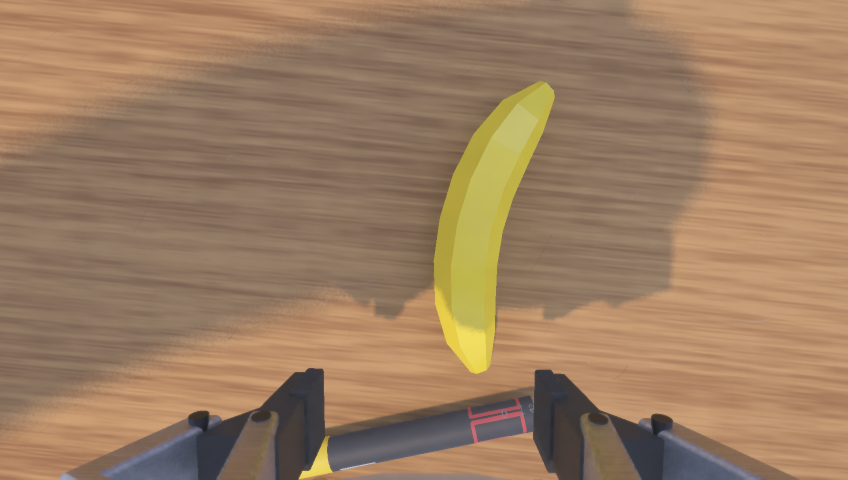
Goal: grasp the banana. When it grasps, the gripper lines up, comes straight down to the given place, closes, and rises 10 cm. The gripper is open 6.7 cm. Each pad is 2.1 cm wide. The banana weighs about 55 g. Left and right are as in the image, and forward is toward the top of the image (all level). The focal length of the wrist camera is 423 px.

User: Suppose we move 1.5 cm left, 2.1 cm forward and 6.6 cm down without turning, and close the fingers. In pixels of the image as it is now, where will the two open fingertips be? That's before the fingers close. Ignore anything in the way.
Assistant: (327, 295) and (469, 295)

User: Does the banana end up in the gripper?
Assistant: No
